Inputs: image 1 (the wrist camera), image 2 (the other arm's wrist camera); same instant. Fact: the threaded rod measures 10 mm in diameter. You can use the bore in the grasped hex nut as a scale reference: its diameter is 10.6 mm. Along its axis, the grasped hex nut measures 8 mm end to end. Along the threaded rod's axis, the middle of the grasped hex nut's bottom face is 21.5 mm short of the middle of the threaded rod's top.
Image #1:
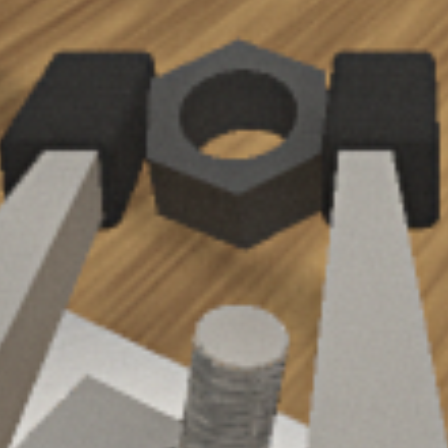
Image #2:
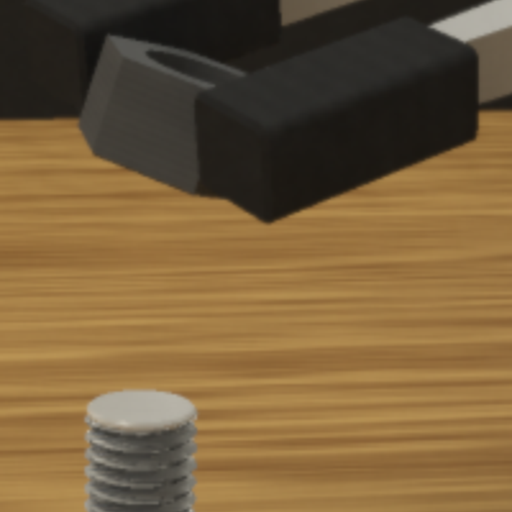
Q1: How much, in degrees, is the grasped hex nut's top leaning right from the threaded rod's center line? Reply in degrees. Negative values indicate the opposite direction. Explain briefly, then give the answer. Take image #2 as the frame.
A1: Leading end at (172, 167)
10 mm back along its center line: (211, 55)
If it were straight, that would be at (174, 49)
The difference has a component of 36.7 px right
At about 12.07 px/mm, that's 36.7 / 12.07 = 3.0 mm
Its top leans asin(3.0 / 10) = 17° that way, so its leading end points left
=> 17
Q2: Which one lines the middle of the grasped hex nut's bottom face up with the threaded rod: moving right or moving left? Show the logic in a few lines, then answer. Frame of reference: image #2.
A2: Leading end at (172, 167), threaded rod at (141, 406)
Gap along the axis ≈ 21.5 mm
Pushed straight on, it lands at (169, 410)
Its miss has a component of 27.8 px right
Scale that way ≈ 11.48 px/mm
Offset = 27.8 / 11.48 = 2.4 mm
=> Left
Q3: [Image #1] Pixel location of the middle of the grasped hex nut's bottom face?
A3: (245, 173)
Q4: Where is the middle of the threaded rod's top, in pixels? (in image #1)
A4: (242, 334)
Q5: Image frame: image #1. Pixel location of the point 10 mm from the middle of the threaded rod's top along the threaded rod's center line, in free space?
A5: (255, 260)
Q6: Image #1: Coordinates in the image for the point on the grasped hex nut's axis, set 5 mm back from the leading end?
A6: (241, 138)
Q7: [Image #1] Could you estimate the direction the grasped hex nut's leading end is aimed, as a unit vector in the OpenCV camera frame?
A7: [0.00, 0.65, 0.76]
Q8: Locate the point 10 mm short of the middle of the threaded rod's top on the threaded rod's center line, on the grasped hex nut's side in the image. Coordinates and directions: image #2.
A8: (142, 295)
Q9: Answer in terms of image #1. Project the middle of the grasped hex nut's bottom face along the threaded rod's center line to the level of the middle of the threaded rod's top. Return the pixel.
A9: (219, 340)
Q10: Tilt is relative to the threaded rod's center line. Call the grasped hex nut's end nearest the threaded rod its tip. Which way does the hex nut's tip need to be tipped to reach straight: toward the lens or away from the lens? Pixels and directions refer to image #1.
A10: Toward the lens, by 15°.
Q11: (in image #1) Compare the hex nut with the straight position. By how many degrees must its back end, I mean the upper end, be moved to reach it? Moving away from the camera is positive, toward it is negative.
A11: +15°
